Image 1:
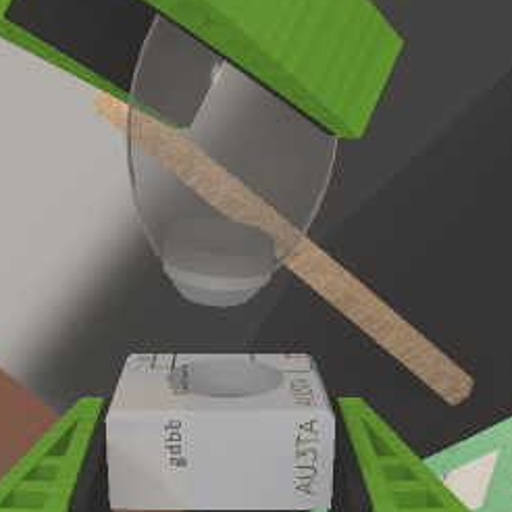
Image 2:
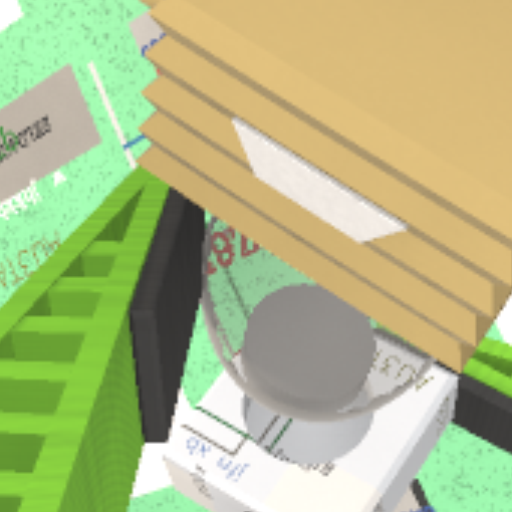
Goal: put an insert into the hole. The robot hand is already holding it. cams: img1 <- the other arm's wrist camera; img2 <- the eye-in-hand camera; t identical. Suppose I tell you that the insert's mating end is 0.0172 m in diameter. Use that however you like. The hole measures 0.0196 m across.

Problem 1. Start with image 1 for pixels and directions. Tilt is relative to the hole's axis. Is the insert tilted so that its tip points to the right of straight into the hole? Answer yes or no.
no
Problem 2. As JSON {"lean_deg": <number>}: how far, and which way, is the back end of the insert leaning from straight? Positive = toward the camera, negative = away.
{"lean_deg": 10}
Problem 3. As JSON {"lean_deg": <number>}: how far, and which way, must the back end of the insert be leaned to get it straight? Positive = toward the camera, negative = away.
{"lean_deg": -10}
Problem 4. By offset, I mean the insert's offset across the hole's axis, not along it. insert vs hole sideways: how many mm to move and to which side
1.8 mm, right
